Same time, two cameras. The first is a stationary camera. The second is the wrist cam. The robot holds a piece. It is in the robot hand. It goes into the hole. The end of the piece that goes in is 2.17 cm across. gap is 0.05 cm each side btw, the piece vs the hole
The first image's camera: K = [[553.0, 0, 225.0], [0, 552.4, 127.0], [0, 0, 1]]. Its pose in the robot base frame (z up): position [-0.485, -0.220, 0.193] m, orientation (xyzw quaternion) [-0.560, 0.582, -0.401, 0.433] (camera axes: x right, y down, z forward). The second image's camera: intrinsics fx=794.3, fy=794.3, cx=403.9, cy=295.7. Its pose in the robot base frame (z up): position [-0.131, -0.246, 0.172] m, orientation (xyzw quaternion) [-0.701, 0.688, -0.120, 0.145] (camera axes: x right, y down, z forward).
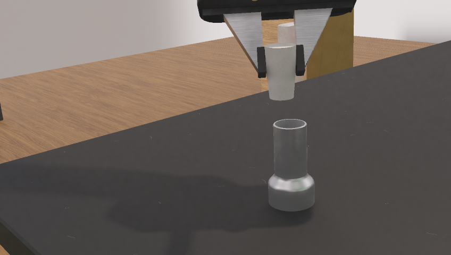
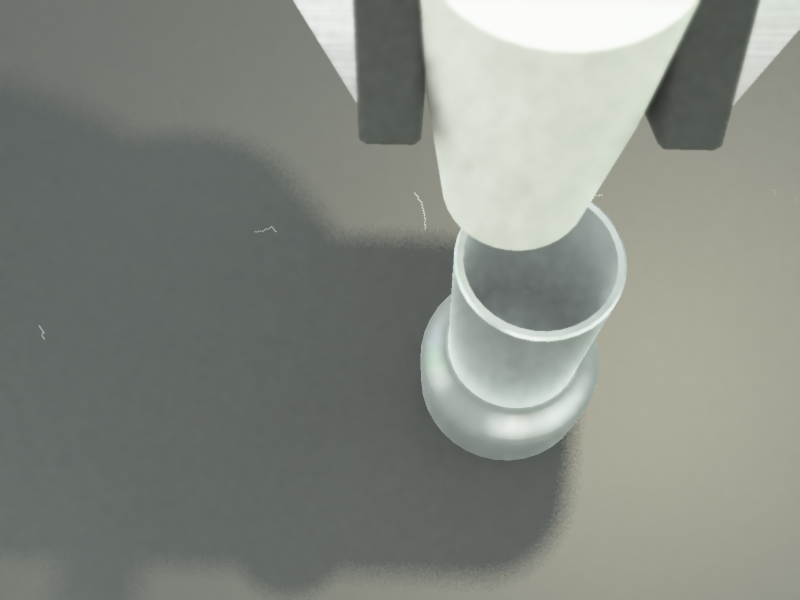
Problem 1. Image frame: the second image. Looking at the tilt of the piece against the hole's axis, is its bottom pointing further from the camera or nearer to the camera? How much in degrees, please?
0.0°
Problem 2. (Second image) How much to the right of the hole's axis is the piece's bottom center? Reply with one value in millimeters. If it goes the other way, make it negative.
-5.7
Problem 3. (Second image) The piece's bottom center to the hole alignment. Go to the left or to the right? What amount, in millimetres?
right, 5.7 mm
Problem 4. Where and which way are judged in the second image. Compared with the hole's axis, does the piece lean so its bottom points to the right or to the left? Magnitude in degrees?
0.0°
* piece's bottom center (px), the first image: [281, 97]
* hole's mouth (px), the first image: [289, 123]
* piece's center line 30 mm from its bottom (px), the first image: [280, 57]
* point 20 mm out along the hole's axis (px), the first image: [289, 98]
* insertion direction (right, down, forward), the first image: [0.06, 0.95, 0.30]
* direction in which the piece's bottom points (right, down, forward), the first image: [0.06, 0.95, 0.30]
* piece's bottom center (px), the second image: [515, 184]
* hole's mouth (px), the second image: [540, 258]
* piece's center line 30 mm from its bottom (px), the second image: [548, 14]
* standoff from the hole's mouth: 20.9 mm
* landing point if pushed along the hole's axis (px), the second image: [501, 254]
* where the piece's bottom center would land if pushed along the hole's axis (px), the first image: [282, 123]
